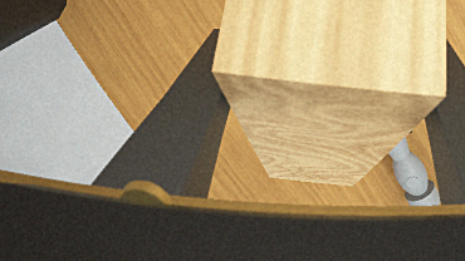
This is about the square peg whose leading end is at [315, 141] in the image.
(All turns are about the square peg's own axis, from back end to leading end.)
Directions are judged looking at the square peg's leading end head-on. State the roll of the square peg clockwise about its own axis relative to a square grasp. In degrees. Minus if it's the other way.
-4
